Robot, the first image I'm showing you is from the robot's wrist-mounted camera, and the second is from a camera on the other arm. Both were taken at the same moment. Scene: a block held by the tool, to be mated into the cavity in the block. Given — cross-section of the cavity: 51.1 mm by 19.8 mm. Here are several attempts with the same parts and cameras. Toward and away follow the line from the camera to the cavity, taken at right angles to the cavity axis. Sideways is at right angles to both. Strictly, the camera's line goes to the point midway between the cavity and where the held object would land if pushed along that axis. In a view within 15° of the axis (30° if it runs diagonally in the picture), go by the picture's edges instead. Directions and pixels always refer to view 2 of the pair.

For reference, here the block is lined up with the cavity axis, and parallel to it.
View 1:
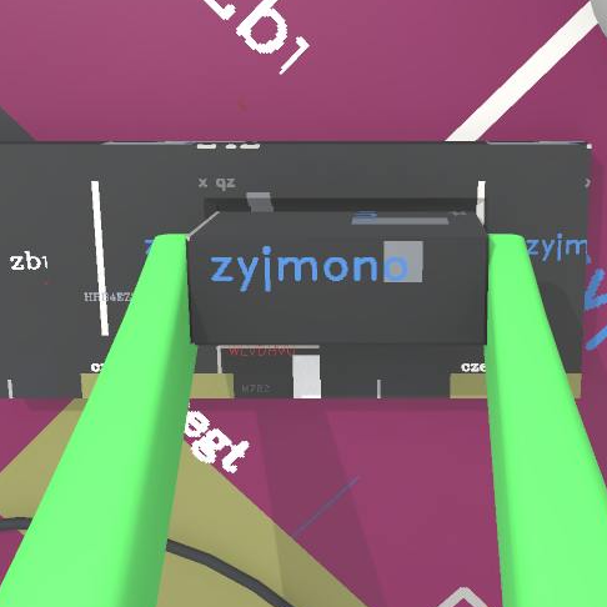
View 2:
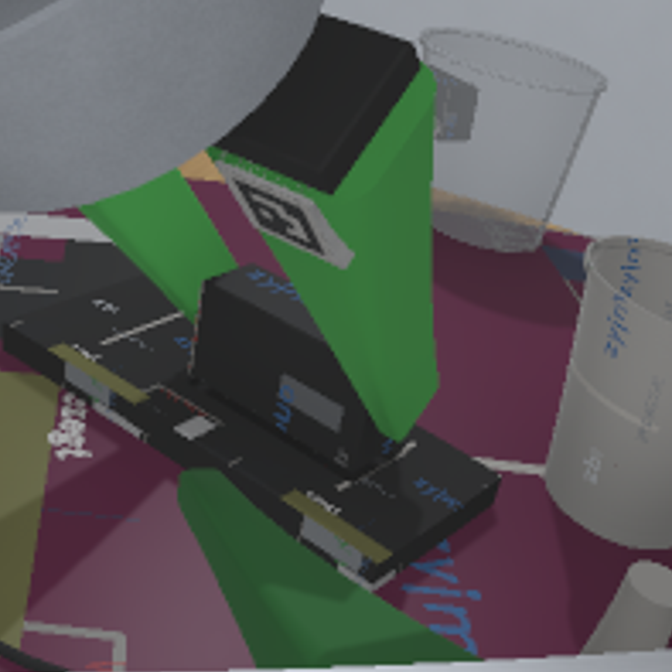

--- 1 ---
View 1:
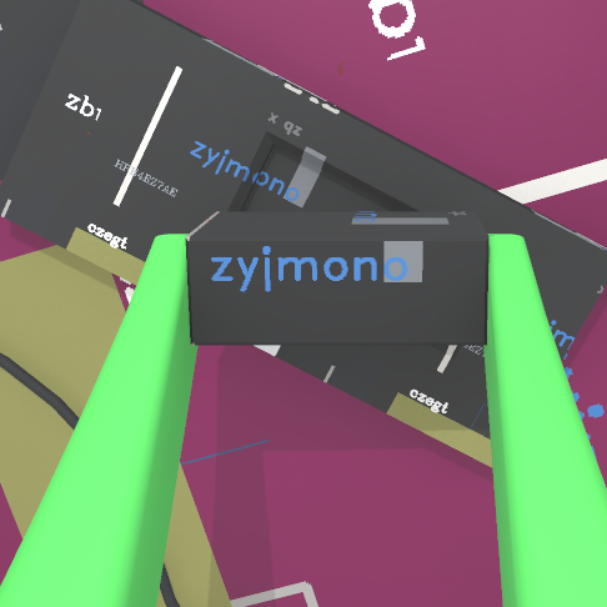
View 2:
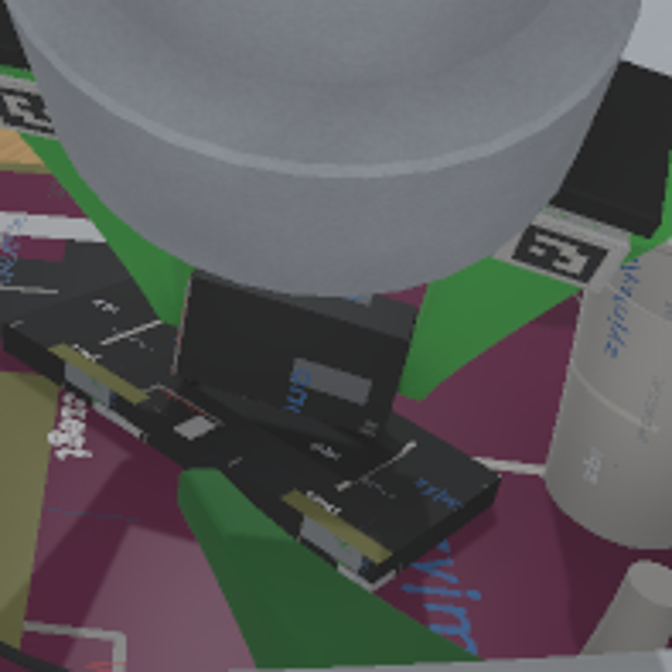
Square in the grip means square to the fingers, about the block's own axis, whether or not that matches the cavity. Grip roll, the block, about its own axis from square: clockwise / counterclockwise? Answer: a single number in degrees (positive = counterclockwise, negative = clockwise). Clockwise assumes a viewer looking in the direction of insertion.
0.0

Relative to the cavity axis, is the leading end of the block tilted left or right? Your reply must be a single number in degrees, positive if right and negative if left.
-2.4
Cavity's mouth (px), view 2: [291, 410]
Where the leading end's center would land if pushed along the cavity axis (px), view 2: [279, 409]
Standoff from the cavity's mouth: 6 mm
